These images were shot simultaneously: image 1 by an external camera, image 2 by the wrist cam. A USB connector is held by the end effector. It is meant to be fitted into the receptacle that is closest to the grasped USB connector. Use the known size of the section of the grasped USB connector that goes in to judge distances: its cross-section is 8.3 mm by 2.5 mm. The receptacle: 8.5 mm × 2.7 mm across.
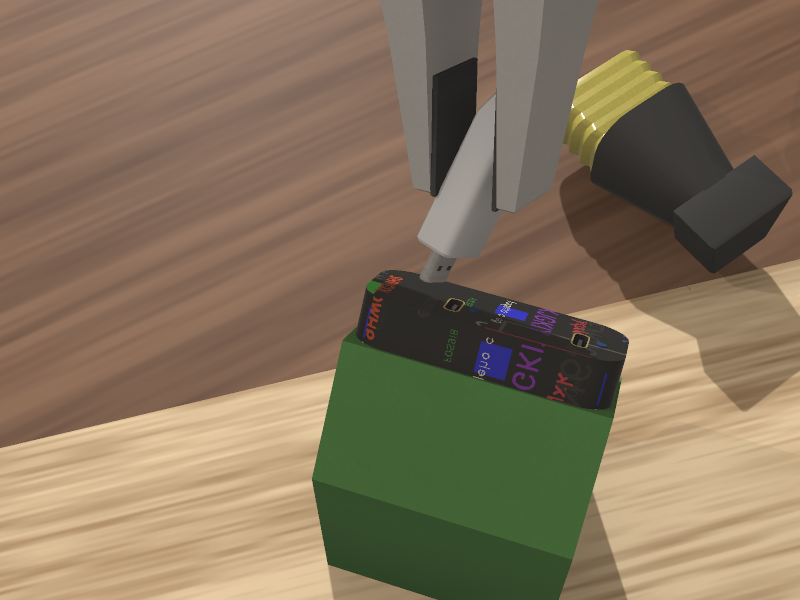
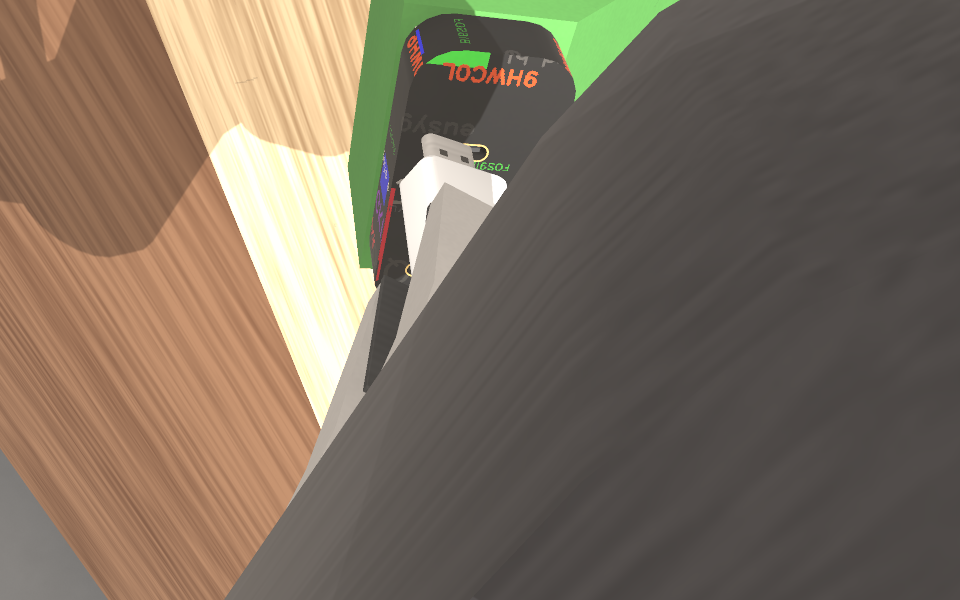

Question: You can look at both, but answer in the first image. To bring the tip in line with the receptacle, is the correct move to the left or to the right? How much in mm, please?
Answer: right, 5.4 mm

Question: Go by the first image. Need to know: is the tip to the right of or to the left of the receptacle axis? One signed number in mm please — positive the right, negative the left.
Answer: -5.4

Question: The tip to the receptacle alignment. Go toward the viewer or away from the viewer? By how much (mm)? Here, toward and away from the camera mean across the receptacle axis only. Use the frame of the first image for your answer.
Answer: away, 3.1 mm

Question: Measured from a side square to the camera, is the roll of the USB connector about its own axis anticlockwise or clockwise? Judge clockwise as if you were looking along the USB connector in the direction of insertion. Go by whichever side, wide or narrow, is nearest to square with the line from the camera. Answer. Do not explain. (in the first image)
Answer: clockwise

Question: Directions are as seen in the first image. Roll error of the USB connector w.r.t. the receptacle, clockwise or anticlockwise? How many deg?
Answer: clockwise, 21 deg
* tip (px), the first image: (432, 280)
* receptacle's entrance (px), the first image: (454, 305)
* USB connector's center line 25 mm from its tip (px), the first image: (488, 165)
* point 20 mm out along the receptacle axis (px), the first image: (477, 208)
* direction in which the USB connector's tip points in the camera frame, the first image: [-0.42, 0.86, 0.28]
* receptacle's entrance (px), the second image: (460, 152)
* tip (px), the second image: (446, 143)
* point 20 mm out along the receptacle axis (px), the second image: (482, 240)
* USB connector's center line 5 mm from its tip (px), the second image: (451, 170)
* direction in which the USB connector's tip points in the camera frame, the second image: [-0.15, -0.86, 0.49]
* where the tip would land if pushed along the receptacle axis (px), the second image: (441, 124)
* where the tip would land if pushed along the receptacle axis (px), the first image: (426, 302)

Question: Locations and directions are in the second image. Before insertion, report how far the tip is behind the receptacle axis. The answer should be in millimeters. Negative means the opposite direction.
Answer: -6.0

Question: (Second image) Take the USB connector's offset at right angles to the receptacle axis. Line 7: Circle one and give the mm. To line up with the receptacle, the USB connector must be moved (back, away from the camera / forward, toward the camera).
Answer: Back, away from the camera, 6.0 mm

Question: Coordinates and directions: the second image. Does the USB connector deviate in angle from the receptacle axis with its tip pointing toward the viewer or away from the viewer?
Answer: toward
